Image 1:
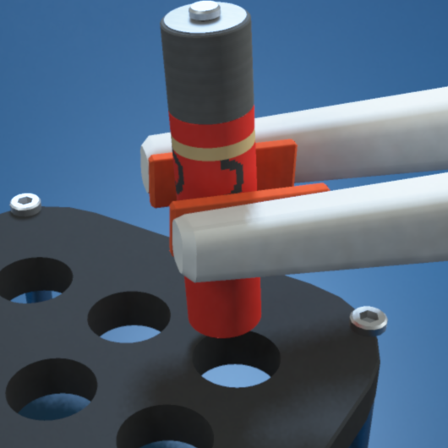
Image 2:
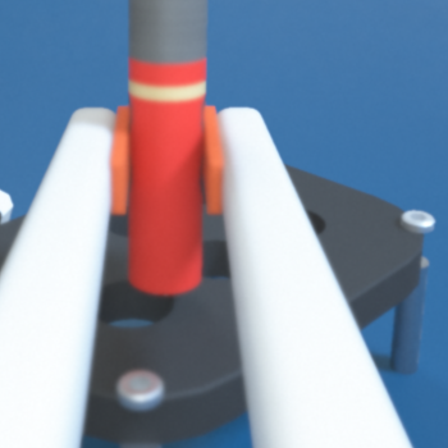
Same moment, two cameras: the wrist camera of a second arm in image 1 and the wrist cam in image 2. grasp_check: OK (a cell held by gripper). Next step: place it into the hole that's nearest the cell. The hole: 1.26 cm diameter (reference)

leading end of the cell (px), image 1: x=224, y=316
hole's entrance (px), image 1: x=236, y=357
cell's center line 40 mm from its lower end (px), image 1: x=207, y=50
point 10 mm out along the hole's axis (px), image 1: x=237, y=301
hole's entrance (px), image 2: x=131, y=302
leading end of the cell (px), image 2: x=164, y=278
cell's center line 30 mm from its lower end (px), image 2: x=167, y=77
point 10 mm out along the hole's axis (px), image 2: x=130, y=240
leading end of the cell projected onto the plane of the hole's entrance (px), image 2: x=164, y=301
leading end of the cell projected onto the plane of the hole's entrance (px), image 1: x=224, y=336

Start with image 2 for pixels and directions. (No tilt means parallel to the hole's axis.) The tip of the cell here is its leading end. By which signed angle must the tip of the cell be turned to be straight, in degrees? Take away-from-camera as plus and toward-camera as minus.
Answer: +3°

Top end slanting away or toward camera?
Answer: away
